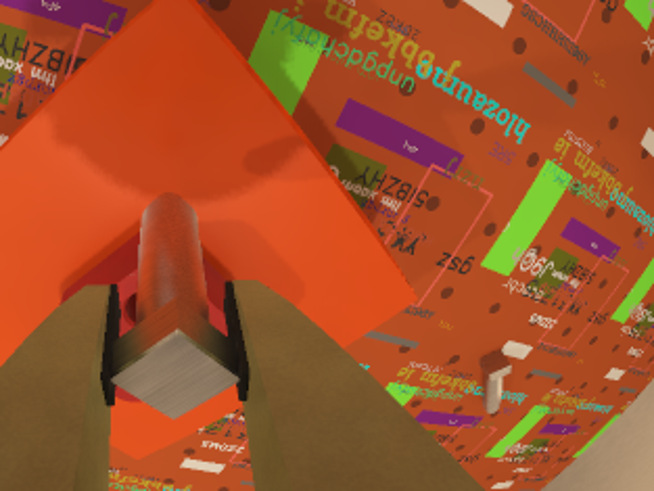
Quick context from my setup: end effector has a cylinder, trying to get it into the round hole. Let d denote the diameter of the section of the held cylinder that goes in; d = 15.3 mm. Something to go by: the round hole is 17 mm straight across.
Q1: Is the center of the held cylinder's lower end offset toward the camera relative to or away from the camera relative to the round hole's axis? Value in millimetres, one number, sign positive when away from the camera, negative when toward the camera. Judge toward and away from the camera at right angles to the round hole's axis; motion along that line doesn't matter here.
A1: -41

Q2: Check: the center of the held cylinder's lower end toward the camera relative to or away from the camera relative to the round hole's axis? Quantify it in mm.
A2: Toward, 41 mm
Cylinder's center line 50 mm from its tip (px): (173, 327)

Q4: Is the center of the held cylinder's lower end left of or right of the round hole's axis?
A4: Right

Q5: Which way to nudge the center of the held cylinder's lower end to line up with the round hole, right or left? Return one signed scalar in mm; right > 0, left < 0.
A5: -4
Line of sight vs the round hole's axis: 40°
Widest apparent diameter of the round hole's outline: 51 px
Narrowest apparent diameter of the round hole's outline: 38 px
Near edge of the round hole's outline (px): (151, 291)
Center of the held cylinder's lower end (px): (168, 205)
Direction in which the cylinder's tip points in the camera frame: [-0.09, -0.50, 0.86]

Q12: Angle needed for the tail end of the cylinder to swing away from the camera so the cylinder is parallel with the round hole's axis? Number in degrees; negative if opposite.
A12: -1

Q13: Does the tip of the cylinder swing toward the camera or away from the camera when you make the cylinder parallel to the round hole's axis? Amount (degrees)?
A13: Away, 1°
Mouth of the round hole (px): (150, 311)
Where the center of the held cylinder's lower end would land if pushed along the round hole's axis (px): (168, 203)
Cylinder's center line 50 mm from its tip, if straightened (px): (164, 323)
